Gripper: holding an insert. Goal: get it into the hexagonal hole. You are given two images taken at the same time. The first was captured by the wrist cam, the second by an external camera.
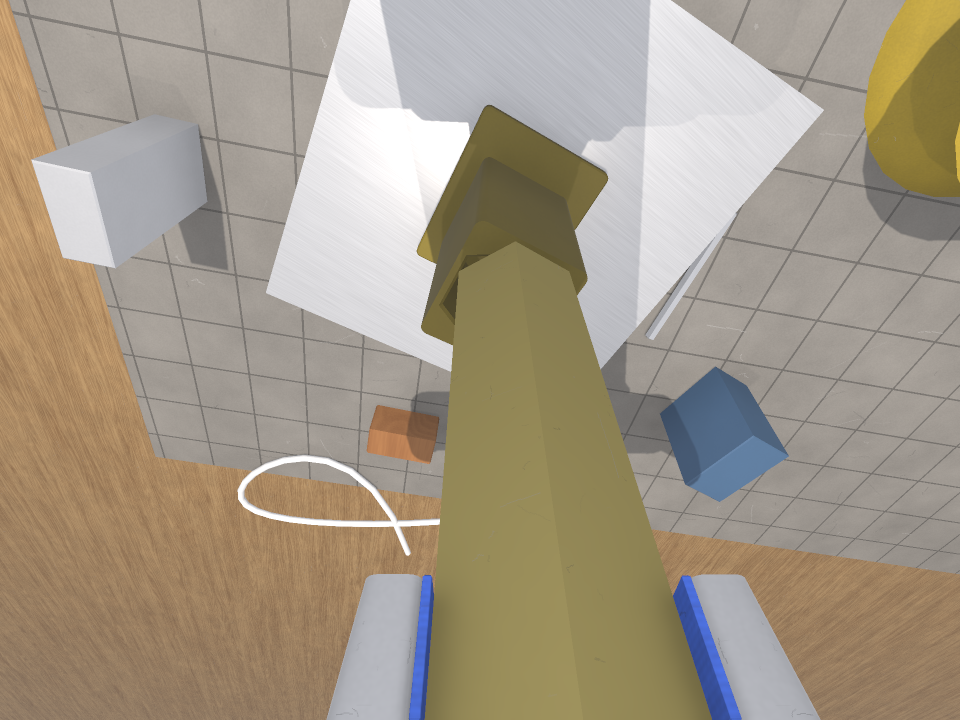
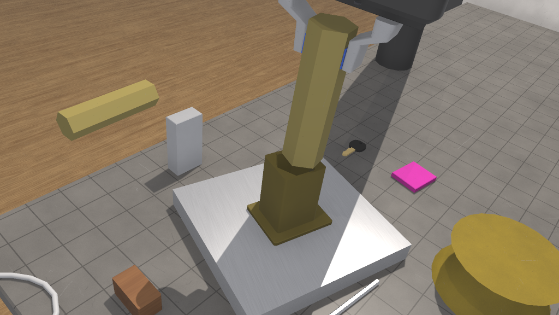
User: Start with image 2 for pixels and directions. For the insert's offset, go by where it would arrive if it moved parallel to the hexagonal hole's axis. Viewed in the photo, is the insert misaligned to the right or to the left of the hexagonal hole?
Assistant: Right
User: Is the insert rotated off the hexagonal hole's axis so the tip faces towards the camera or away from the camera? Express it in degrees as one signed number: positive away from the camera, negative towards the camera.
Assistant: 0
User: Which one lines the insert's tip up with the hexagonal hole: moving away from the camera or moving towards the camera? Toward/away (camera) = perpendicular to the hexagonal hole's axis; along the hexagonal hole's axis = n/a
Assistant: towards
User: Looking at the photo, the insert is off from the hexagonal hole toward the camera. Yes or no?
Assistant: No
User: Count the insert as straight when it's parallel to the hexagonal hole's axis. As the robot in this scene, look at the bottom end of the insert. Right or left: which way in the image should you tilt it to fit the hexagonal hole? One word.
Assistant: right
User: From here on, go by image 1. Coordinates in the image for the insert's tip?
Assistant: (512, 299)
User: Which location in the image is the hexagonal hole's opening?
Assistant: (500, 304)
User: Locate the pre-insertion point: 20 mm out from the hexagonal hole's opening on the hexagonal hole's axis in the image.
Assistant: (500, 338)
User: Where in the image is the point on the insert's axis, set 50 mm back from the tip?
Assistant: (524, 406)
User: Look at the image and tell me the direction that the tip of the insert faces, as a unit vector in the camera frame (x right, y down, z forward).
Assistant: [0.00, -0.59, 0.80]
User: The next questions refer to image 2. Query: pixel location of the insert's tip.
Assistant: (302, 155)
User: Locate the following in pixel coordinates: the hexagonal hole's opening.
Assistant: (295, 161)
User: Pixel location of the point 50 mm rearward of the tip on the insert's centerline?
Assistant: (312, 110)
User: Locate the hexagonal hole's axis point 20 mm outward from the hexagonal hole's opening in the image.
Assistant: (298, 144)
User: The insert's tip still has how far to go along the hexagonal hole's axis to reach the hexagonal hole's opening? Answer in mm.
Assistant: 5 mm
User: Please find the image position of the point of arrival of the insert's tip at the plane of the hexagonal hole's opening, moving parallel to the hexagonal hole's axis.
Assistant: (301, 160)
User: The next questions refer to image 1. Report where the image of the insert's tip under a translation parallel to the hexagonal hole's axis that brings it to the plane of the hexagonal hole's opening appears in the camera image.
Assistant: (512, 290)
